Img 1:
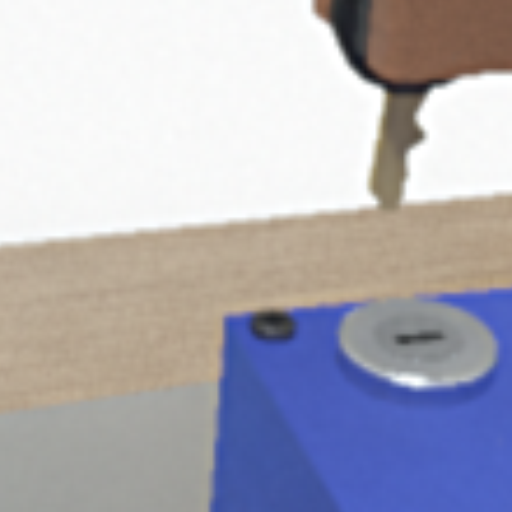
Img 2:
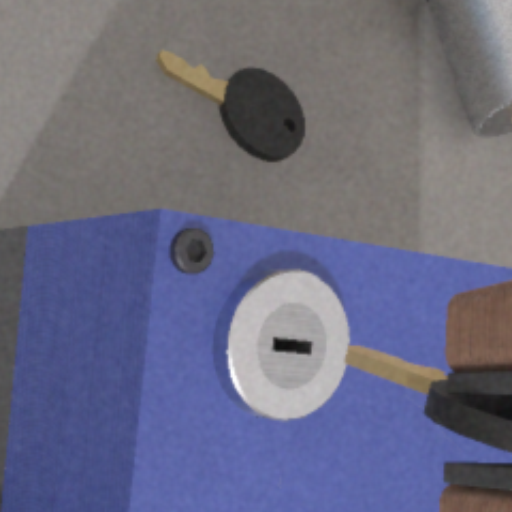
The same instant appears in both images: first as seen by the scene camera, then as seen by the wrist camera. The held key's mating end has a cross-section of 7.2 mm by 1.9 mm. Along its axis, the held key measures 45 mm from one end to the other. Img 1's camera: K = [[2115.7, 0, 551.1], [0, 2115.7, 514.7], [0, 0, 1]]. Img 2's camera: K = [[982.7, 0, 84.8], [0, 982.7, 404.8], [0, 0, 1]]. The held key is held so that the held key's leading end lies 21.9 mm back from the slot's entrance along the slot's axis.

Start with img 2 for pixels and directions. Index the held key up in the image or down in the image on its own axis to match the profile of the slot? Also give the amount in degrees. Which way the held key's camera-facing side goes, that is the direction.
1 degree up

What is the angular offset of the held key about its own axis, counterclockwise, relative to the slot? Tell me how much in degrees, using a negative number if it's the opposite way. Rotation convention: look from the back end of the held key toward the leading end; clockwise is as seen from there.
1

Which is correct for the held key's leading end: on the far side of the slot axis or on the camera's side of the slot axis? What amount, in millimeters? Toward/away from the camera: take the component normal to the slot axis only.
7.5 mm to the camera's side

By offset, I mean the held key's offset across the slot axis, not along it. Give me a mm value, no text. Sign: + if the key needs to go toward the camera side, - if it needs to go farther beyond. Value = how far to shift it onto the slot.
-7.5

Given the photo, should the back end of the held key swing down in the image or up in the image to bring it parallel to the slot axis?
up

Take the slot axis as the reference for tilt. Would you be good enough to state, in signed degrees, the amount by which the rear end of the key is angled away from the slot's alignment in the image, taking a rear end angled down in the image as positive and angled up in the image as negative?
+10°

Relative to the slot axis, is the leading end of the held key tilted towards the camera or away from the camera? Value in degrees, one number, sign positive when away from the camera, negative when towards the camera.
1

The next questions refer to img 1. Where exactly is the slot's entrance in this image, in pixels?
[419, 338]

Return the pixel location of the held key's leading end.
[388, 207]

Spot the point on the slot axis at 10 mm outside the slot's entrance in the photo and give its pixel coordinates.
[427, 277]

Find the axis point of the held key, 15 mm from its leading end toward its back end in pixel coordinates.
[405, 116]

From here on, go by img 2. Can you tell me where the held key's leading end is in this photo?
[352, 352]

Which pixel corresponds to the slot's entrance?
[292, 346]

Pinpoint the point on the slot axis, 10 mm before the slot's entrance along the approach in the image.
[336, 350]

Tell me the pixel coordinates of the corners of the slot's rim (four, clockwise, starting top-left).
[273, 337], [312, 341], [310, 355], [271, 351]

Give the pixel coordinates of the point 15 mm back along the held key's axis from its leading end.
[435, 382]

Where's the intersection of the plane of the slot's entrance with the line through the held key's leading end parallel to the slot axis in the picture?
[252, 343]

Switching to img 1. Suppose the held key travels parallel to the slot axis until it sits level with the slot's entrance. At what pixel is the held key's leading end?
[371, 343]

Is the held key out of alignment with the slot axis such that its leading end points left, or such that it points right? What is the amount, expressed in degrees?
3 degrees left

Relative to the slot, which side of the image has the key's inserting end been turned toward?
Left

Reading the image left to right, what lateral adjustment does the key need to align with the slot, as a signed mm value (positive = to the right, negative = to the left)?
+6.7 mm

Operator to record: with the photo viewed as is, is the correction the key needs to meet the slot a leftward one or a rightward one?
Rightward
